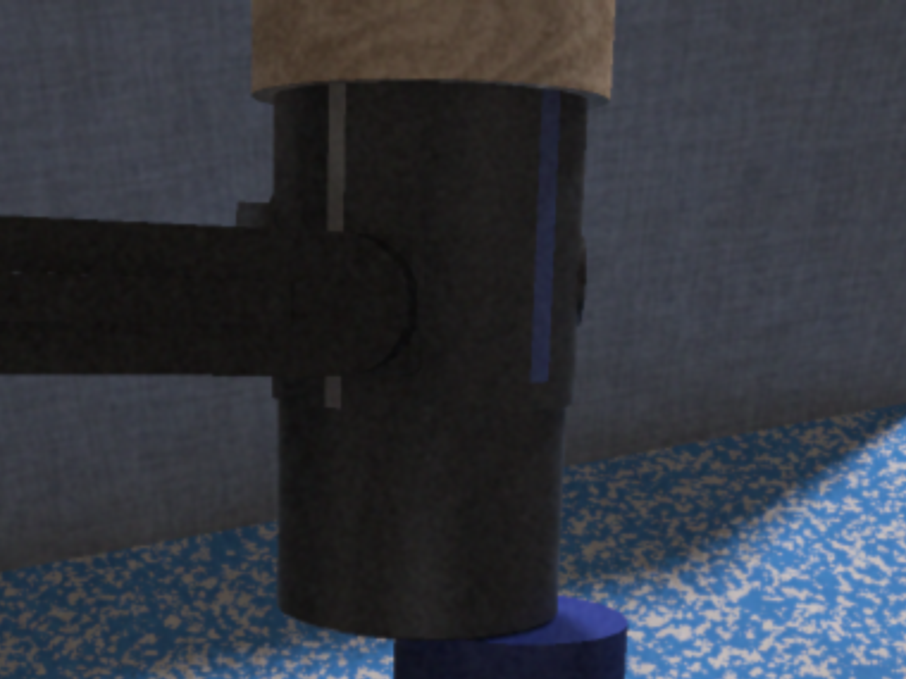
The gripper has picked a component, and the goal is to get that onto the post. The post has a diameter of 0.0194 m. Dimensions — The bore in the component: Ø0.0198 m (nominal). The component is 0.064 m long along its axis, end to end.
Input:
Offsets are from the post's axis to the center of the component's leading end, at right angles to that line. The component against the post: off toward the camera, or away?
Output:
away

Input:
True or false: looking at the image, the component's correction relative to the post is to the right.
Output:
True

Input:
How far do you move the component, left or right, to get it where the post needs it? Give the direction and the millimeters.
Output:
7.9 mm right

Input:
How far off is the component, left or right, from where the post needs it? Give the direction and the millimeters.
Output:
7.9 mm left
